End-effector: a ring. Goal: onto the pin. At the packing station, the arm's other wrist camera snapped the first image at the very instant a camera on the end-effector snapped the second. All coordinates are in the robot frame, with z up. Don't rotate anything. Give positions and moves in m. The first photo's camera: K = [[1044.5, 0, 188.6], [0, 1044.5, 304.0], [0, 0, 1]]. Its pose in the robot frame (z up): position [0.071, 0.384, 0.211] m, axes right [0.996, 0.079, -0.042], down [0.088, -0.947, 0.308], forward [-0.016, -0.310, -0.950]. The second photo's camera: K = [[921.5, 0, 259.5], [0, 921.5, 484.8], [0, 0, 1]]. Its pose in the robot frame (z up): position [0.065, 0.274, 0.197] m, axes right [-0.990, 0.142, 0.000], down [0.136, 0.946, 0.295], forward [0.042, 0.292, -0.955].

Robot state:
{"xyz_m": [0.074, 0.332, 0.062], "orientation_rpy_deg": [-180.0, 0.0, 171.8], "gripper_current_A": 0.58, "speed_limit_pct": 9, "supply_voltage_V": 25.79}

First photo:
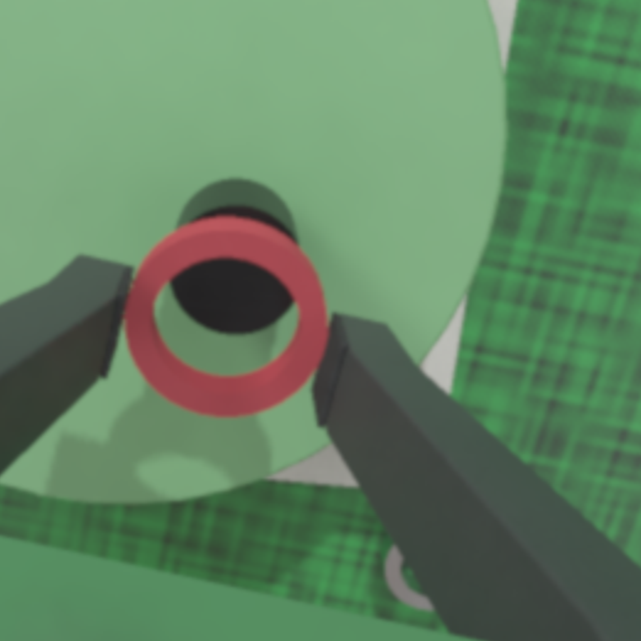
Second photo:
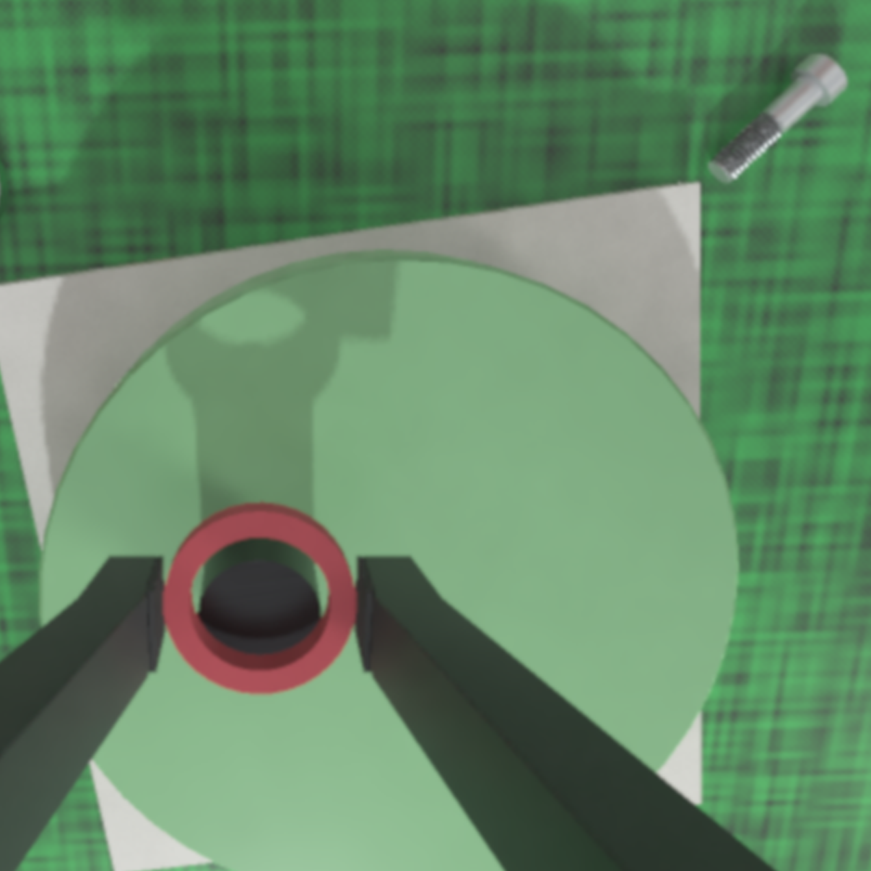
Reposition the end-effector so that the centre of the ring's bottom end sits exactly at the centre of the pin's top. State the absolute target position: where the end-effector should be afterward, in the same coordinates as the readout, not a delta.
[0.075, 0.338, 0.060]
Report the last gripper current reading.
0.58 A
